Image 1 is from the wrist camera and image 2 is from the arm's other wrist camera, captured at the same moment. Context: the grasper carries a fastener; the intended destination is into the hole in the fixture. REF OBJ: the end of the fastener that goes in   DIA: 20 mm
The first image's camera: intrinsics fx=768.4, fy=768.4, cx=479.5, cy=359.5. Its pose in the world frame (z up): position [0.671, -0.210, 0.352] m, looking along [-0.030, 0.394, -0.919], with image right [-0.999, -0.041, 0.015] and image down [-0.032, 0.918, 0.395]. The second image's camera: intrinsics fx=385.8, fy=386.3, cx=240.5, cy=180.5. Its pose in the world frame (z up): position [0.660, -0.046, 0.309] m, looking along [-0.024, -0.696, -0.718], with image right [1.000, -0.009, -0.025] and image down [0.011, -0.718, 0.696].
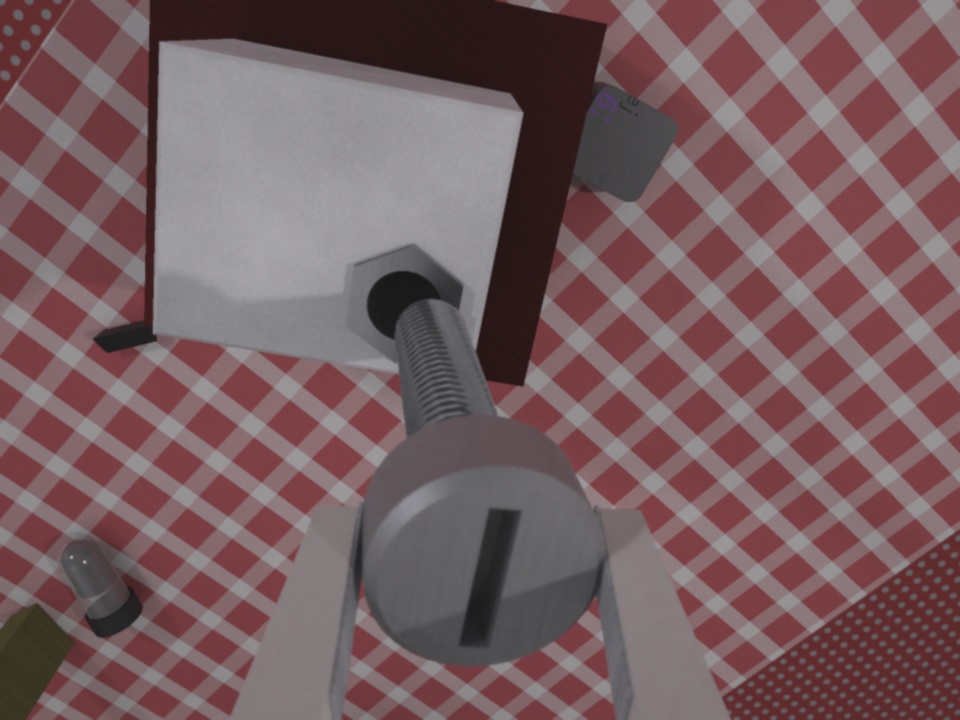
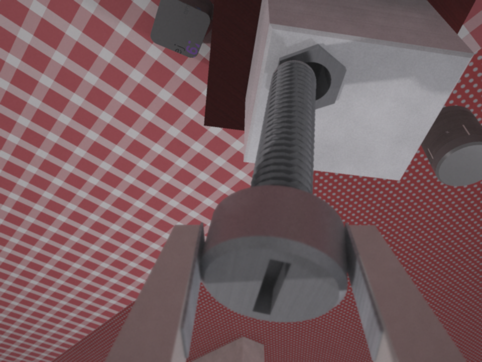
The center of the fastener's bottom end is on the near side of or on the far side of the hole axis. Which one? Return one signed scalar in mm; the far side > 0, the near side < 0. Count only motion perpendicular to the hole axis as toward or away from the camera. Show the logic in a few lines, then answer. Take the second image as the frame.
The second image: leading end at x=293, y=80, hole at x=308, y=83
The first image: leading end at x=430, y=331, hole at x=404, y=306
Let g be the gap along the axis, d the offset away from the second image's camera, and s the offset to the right in the second image
s ≈ -6.2 mm
In the second image it looks -2.8 mm out along the axis: 0.51 g + 0.86 d + 0.03 s = -2.8
In the first image it looks 5.0 mm out along the axis: 0.34 g - 0.84 d + 0.41 s = 5.0
Solving: g = 6.0 mm, d = -6.6 mm
So: -6.6

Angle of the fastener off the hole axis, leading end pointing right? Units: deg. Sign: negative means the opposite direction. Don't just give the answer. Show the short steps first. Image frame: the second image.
Leading end at x=293, y=80
50 mm back along its center line: x=285, y=151
If it were straight, that would be at x=304, y=152
The difference has a component of 17.9 px left
At about 2.87 px/mm, that's 17.9 / 2.87 = 6.2 mm
Its rear end leans asin(6.2 / 50) = 7° that way, so its leading end points right
So: 7

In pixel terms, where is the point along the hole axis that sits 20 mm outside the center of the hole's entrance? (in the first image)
x=398, y=332

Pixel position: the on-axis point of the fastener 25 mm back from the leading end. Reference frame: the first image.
x=438, y=368

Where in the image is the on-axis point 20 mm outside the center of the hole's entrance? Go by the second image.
x=313, y=107

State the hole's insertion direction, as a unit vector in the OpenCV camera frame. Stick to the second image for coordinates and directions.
[0.02, -0.70, 0.72]

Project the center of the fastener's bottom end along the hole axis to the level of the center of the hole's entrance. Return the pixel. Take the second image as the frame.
x=292, y=73

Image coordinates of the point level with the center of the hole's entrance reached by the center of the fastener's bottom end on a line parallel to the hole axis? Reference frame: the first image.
x=431, y=323

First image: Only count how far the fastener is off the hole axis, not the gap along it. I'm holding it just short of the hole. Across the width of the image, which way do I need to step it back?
To the left.

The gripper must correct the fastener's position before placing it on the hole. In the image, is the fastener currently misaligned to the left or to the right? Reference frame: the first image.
To the right
